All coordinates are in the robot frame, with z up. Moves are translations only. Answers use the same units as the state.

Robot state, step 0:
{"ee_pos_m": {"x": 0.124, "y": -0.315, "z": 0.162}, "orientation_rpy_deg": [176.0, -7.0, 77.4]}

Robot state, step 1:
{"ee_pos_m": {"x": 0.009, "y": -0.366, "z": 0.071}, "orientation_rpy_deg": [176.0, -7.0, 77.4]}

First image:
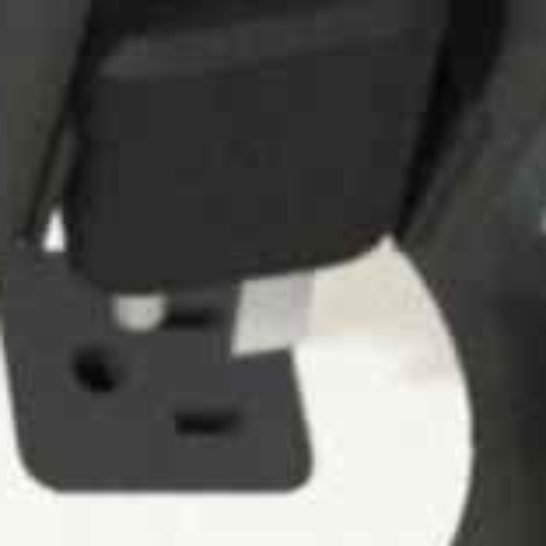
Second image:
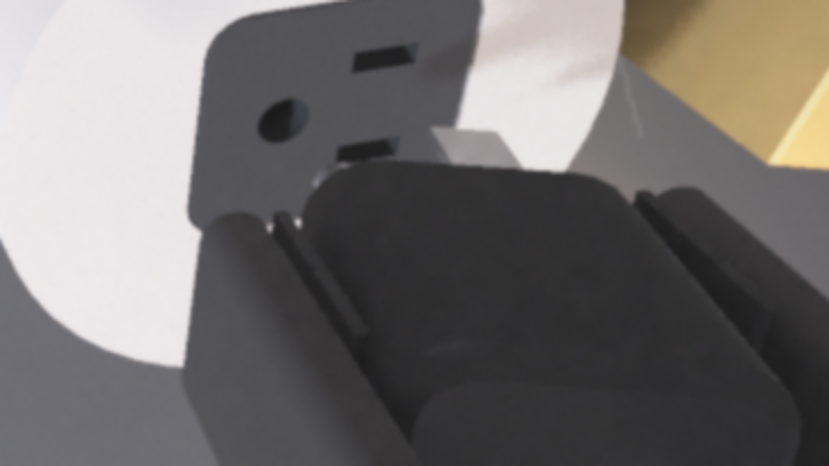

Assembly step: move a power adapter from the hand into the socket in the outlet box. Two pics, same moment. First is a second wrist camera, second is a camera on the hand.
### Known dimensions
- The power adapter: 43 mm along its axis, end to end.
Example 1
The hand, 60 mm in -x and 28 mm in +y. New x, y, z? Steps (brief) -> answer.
Now at {"x": 0.009, "y": -0.366, "z": 0.071}
Move by {"x": -0.060, "y": 0.028, "z": 0.000}
x: 0.009 - 0.060 = -0.051
y: -0.366 + 0.028 = -0.338
z: 0.071 + 0.000 = 0.071
=> {"x": -0.051, "y": -0.338, "z": 0.071}
